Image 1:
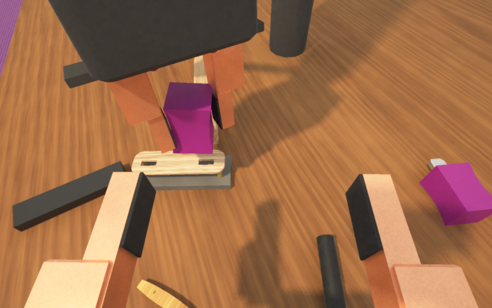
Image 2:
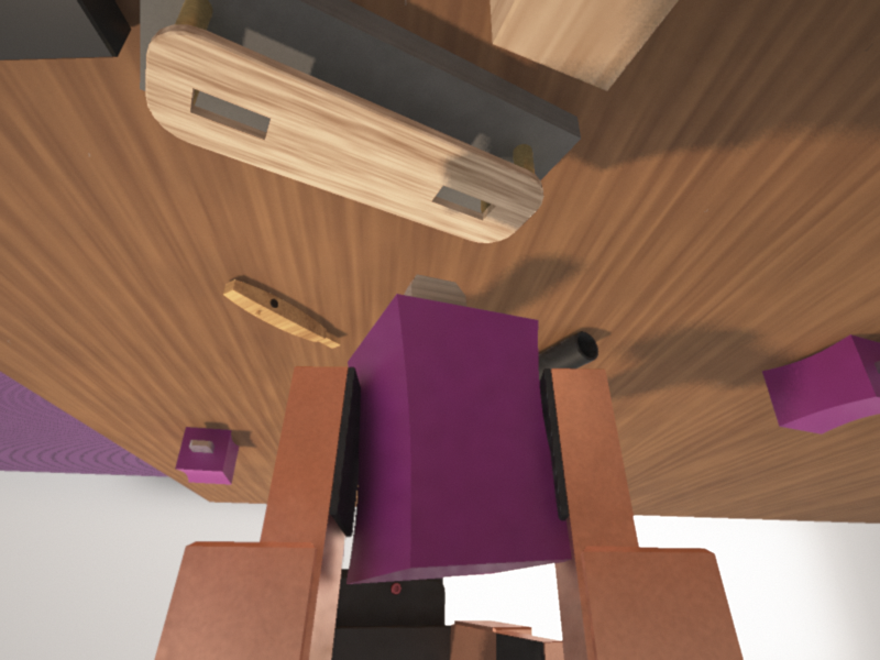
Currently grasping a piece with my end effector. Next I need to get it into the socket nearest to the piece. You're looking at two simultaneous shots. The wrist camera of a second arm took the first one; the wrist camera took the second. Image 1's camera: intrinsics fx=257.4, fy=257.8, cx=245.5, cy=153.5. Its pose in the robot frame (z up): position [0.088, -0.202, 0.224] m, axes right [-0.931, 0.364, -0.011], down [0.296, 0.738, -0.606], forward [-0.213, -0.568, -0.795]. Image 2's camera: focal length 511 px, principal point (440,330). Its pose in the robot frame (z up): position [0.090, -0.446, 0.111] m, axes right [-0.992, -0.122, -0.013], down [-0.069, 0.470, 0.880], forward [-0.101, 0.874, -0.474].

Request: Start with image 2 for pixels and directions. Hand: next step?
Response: Swing the piece's tail end 5° left, pivoting on its tip. Shift the piece 7 mm right and 2 mm toward the camera. Then slide it straight in.
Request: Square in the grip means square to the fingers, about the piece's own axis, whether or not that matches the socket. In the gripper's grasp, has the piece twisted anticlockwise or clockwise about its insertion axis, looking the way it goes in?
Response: Clockwise
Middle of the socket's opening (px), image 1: (206,161)
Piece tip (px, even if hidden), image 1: (195,151)
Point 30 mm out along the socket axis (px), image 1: (201,141)
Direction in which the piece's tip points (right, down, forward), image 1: [-0.07, 0.64, 0.77]
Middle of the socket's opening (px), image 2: (463,203)
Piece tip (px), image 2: (433,282)
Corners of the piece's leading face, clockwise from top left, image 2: (416,274), (455,282), (448,290), (410,282)
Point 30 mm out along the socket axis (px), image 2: (465,307)
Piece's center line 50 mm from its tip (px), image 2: (453,508)
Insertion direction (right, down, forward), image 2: [0.01, -0.88, 0.47]
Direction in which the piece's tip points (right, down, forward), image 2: [-0.08, -0.88, 0.47]
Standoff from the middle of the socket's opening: 22 mm
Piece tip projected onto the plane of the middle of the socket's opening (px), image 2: (434,208)
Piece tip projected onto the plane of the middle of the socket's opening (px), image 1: (199,166)
